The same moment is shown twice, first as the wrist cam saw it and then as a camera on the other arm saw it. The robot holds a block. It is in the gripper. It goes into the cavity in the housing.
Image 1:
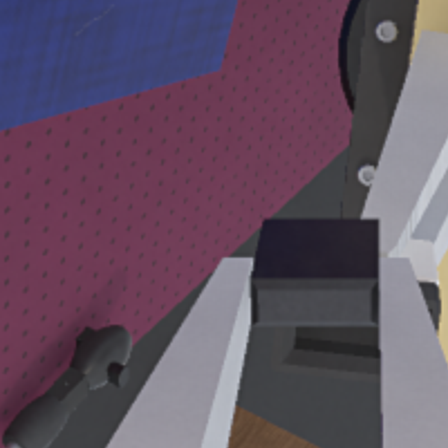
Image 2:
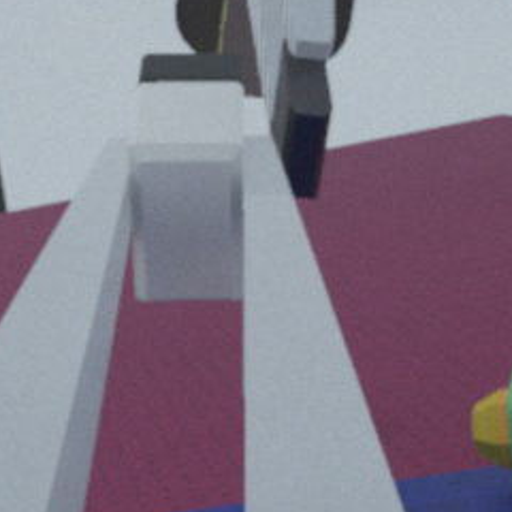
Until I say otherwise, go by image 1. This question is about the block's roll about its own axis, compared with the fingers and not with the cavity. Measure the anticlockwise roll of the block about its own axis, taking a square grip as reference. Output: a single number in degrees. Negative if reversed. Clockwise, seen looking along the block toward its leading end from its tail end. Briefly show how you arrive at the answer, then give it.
Across its leading end, its midline runs from (272, 237) to (371, 237)
Square in the fingers, that would run from (272, 237) to (371, 237)
So it's rolled about 0°
=> 0

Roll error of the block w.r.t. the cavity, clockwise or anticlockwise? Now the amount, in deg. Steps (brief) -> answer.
Across its leading end, its midline runs from (272, 237) to (371, 237)
Matched to the cavity, that would run from (272, 231) to (371, 242)
So it's rolled about 7° anticlockwise
=> Anticlockwise, 7 degrees

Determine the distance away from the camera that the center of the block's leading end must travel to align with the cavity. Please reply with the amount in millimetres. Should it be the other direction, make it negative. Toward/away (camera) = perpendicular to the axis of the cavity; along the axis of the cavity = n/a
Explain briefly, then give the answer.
Image 1: leading end at (321, 237), cavity at (355, 336)
Image 2: leading end at (303, 155), cavity at (193, 127)
Let g be the gap along the axis, d the offset away from image 1's camera, and s the offset to the right in image 1
s ≈ -5.4 mm
In image 1 it looks -12.8 mm out along the axis: 0.43 g + 0.9 d + 0.03 s = -12.8
In image 2 it looks -3.0 mm out along the axis: 0.51 g - 0.02 d + 0.86 s = -3.0
Solving: g = 2.6 mm, d = -15.3 mm
=> 15.3
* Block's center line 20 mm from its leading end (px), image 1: (315, 300)
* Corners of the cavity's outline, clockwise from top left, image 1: (298, 305), (418, 318), (411, 367), (293, 354)
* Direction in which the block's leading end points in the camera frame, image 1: [0.01, -0.29, 0.96]
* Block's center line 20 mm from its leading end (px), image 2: (296, 86)
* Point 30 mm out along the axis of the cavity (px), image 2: (200, 29)
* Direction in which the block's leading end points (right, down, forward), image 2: [0.03, 0.42, -0.91]
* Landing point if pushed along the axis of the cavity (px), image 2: (304, 166)
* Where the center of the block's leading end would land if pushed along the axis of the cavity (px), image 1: (322, 229)

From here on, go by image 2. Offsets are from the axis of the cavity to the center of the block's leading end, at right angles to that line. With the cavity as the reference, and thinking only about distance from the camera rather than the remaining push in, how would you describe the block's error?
Further from the camera than the target
